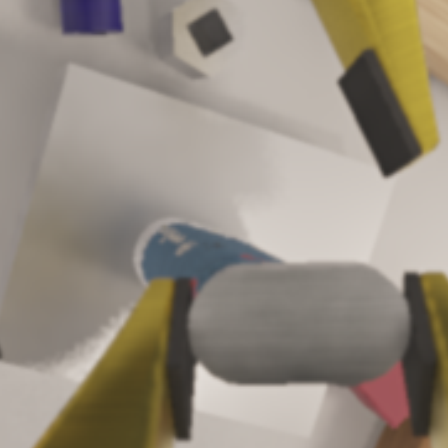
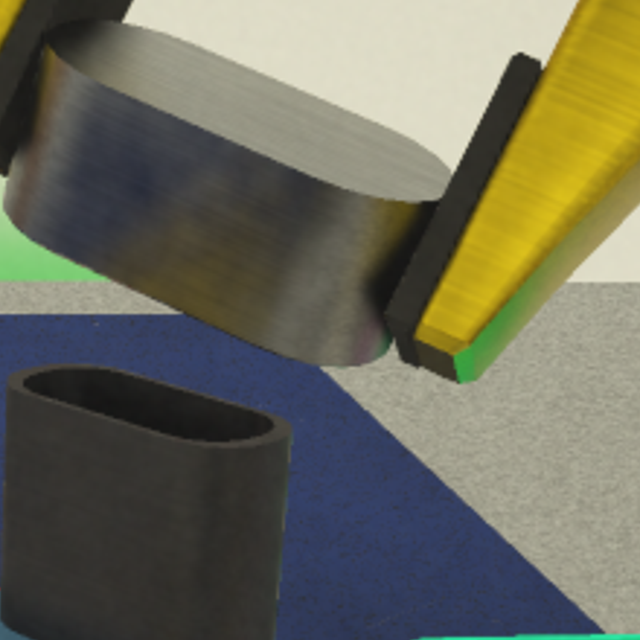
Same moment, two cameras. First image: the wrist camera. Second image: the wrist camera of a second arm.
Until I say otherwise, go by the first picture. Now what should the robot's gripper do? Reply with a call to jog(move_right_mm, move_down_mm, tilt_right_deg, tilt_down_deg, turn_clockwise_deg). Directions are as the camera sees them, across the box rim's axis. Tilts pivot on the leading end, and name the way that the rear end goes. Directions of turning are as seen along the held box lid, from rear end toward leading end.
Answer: jog(6.7, 7.8, 16, 4, 19)
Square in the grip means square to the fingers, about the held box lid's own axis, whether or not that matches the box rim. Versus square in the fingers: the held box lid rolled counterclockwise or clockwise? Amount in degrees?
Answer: 0°
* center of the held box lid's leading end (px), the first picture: [297, 315]
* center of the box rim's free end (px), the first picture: [310, 343]
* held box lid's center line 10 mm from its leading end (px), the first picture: [298, 324]
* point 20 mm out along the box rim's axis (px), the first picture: [351, 372]
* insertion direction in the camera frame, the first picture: [-0.24, -0.21, 0.95]
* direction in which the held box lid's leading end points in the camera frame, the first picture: [0.05, -0.14, 0.99]
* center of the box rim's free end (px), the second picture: [145, 402]
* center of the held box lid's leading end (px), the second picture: [195, 270]
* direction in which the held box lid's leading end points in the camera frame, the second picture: [-0.28, 0.81, 0.52]
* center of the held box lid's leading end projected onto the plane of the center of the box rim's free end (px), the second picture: [184, 440]
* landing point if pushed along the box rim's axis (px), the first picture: [273, 300]
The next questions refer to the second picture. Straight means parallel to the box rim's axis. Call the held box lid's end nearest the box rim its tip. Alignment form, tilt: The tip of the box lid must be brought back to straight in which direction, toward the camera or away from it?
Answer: The tip must be brought back 10° toward the camera.
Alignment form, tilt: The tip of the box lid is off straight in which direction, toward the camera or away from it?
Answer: The tip is off straight by 10° away from the camera.
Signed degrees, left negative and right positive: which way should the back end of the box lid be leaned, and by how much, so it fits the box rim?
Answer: -14°
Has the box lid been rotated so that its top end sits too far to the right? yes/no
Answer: yes
